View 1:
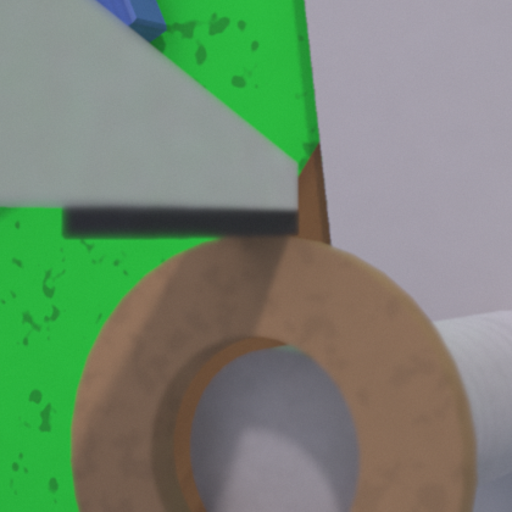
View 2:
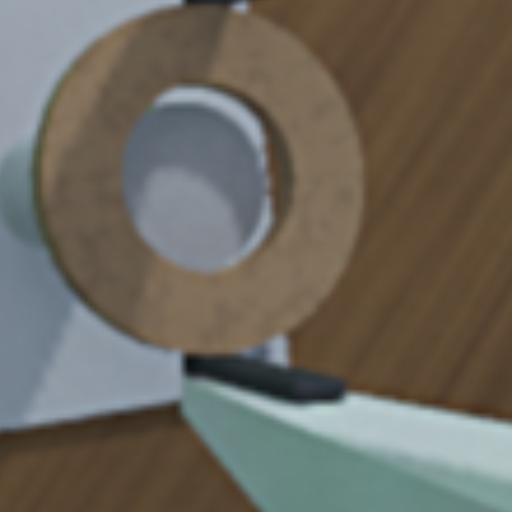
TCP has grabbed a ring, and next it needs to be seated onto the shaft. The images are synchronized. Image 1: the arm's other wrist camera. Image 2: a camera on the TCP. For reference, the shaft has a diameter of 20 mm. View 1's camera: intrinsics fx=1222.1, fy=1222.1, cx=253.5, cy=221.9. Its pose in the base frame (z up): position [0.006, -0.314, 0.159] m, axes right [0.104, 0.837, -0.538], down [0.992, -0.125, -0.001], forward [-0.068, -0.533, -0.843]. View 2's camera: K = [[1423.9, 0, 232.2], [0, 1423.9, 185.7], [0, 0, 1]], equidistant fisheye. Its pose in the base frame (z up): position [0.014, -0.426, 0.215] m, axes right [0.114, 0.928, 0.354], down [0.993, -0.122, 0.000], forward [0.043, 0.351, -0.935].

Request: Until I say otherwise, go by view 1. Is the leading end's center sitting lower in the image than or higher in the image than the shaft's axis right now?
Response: Higher
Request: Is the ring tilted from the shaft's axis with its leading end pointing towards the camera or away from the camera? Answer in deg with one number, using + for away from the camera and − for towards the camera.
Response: 6
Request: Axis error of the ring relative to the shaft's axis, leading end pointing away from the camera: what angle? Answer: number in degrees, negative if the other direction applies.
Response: 6
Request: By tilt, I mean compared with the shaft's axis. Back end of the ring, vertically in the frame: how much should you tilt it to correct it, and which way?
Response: 3°, down
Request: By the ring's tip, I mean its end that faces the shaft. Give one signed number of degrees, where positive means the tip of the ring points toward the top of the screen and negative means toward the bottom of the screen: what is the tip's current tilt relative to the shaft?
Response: -3
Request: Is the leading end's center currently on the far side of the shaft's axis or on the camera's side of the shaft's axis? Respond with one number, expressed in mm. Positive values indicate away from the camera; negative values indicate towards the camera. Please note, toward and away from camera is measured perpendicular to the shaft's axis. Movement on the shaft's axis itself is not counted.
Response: -0.9
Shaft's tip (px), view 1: (278, 457)
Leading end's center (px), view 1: (271, 450)
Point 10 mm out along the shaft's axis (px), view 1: (217, 476)
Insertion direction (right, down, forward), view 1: [0.54, 0.00, 0.84]
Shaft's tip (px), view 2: (184, 189)
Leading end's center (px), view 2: (196, 180)
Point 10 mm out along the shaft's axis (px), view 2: (214, 189)
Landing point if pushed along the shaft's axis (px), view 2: (189, 180)
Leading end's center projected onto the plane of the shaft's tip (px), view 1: (284, 446)
